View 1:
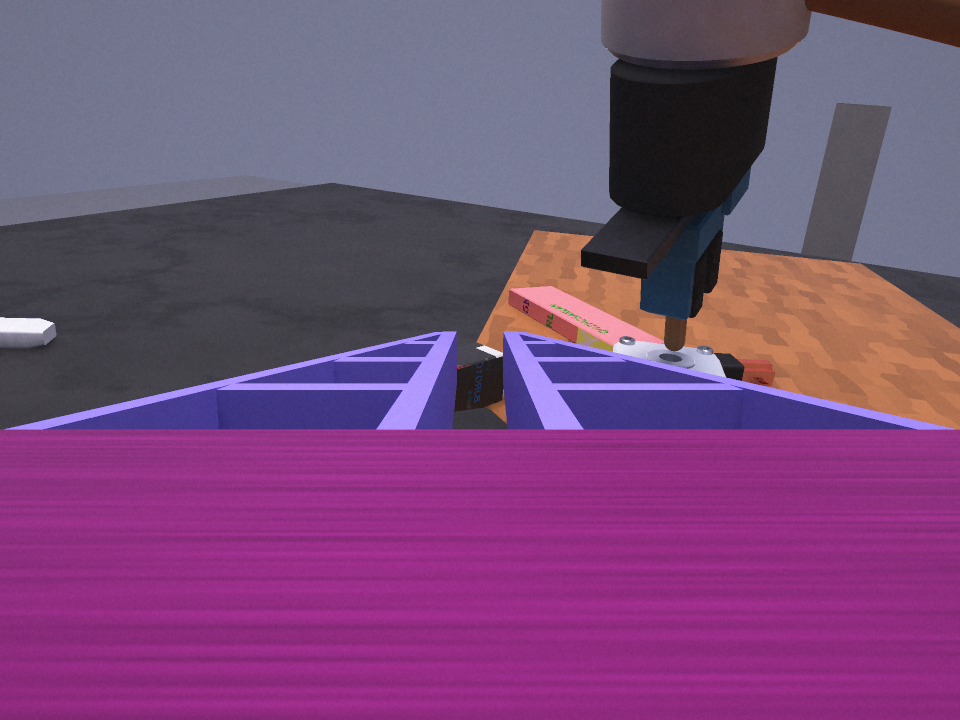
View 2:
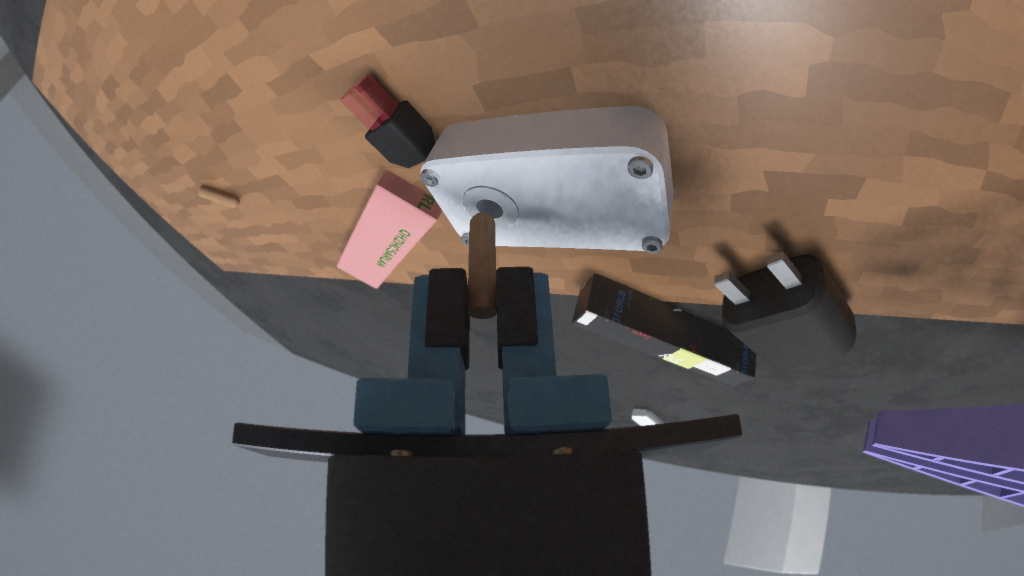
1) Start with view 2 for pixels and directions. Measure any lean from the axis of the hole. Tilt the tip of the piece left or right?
Right

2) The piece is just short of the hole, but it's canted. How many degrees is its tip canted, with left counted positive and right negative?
+18°

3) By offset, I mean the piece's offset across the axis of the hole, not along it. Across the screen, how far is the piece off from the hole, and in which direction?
1.3 mm to the left

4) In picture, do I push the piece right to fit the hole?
Yes

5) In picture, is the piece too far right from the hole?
No
